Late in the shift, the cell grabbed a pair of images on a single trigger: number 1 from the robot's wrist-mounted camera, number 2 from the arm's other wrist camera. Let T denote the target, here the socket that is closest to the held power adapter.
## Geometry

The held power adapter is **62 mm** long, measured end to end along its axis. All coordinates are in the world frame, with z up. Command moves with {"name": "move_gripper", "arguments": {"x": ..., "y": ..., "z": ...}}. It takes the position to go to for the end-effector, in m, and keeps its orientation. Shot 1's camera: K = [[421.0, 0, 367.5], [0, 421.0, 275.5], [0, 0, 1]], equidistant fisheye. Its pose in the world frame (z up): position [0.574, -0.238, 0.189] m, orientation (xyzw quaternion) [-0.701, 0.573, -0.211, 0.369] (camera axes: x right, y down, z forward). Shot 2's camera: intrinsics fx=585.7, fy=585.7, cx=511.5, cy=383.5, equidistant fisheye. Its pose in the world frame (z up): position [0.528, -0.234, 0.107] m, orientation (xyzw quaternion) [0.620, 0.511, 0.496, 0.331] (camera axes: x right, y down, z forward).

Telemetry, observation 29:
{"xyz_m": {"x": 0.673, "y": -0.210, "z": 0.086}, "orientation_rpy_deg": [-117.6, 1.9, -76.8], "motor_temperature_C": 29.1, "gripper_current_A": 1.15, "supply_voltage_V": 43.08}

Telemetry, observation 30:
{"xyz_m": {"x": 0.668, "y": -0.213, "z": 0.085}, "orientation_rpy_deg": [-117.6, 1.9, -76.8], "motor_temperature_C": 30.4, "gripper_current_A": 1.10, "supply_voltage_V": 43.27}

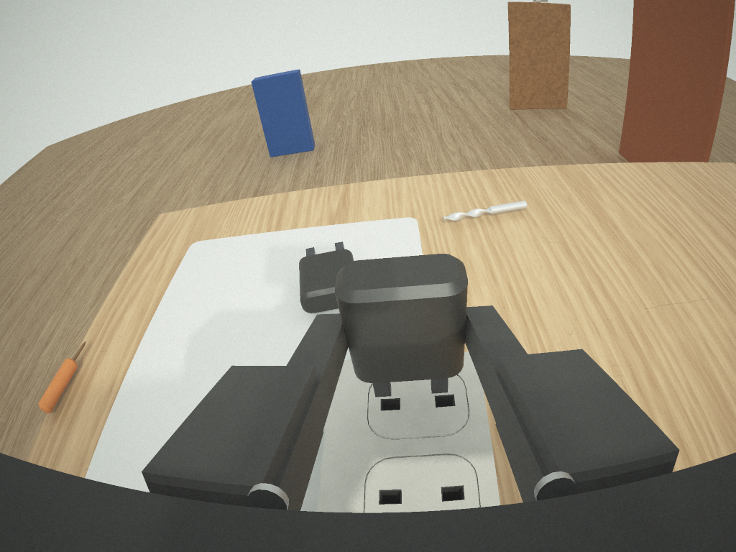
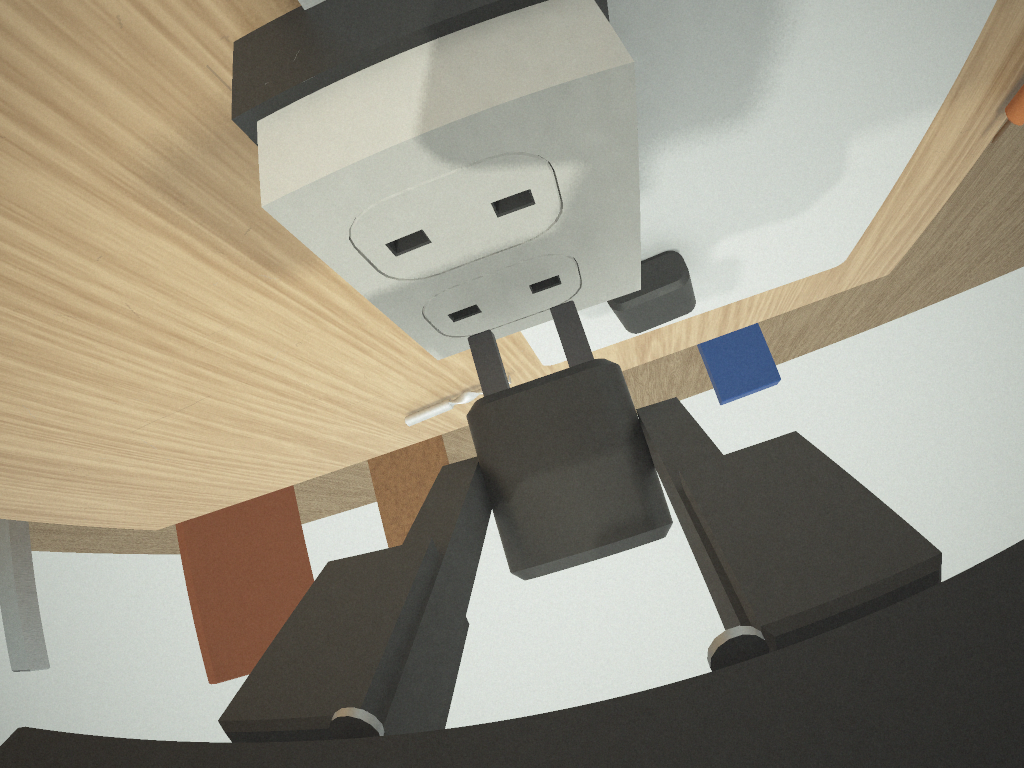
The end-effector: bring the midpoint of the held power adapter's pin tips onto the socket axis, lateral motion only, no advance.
{"name": "move_gripper", "arguments": {"x": 0.667, "y": -0.215, "z": 0.085}}

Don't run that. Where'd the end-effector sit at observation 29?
{"x": 0.673, "y": -0.210, "z": 0.086}

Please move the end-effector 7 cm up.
{"name": "move_gripper", "arguments": {"x": 0.668, "y": -0.213, "z": 0.155}}
